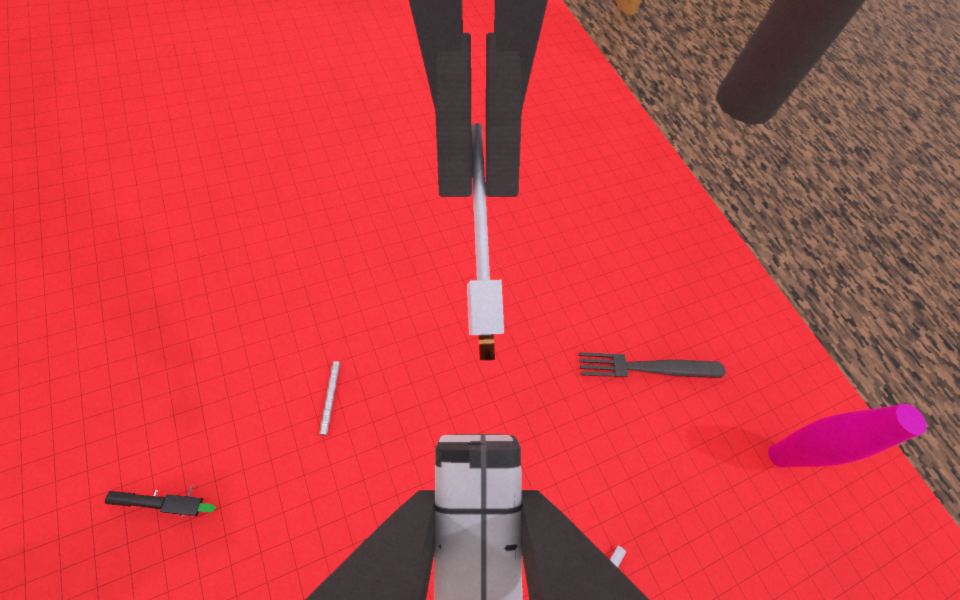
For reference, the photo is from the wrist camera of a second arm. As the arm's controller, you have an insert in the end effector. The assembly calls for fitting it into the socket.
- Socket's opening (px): (476, 444)
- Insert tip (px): (487, 360)
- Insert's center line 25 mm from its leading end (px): (483, 272)
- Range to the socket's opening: 14.2 cm
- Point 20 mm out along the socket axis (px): (476, 371)
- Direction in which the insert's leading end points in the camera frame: [0.05, 1.00, -0.07]
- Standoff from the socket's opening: 0.0231 m
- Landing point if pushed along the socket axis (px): (487, 443)
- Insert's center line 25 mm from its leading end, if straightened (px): (487, 272)
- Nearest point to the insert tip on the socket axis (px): (476, 360)
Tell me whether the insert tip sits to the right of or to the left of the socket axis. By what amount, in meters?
Right, 0.0031 m
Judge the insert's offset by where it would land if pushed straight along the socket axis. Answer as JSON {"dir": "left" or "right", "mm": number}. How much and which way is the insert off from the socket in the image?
{"dir": "right", "mm": 3.1}
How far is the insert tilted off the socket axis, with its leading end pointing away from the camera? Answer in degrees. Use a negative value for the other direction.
2
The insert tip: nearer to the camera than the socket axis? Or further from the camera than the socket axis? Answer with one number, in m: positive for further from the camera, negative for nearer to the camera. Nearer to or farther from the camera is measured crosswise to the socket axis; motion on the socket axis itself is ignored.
0.0003
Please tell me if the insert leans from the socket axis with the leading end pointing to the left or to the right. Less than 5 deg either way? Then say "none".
none
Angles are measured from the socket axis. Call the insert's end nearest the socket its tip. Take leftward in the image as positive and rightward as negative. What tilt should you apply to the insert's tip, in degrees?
3°
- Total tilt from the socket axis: 3 deg
